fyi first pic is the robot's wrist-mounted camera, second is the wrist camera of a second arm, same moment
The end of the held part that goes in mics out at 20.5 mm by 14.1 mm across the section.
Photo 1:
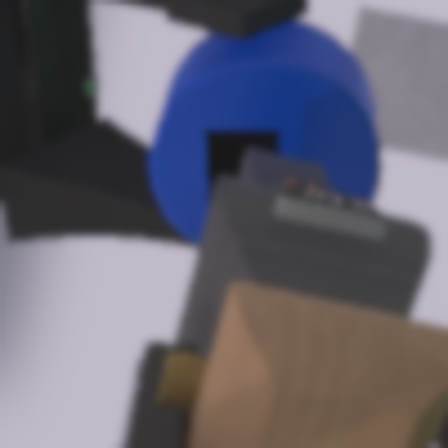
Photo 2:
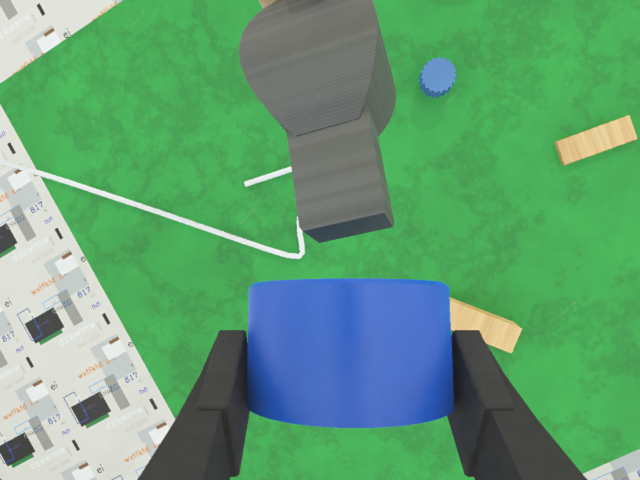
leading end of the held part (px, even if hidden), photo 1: (269, 206)
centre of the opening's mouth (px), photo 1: (243, 178)
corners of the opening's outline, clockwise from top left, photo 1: (204, 130), (280, 129), (281, 224), (209, 224)
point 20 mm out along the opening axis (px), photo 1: (237, 229)
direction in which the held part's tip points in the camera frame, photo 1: [-0.12, -0.41, 0.91]
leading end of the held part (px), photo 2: (349, 229)
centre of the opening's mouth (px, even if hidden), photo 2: (356, 283)
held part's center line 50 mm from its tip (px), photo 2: (320, 53)
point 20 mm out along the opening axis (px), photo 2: (355, 196)
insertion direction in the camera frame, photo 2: [0.00, 0.99, -0.15]
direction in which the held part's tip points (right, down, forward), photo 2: [0.14, 0.96, -0.26]
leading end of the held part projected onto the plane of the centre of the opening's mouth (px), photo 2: (349, 284)
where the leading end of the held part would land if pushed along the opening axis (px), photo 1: (272, 172)
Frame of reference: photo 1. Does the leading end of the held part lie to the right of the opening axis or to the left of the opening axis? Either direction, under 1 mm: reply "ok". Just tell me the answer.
right
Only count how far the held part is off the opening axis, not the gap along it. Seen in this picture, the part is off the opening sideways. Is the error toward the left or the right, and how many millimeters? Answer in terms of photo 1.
Toward the right, 5.4 mm
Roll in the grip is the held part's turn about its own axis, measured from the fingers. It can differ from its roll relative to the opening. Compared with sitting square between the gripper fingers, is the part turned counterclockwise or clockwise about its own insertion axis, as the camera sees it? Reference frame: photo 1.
Clockwise
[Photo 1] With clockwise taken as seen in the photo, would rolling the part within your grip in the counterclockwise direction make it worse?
No
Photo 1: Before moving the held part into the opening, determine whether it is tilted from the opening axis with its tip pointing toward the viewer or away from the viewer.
away
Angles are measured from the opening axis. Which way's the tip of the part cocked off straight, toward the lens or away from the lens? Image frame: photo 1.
Away
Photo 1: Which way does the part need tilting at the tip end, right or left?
Right
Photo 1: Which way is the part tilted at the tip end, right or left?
Left
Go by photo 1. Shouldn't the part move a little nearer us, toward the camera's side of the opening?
No
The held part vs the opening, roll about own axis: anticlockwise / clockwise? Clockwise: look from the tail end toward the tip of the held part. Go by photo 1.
clockwise
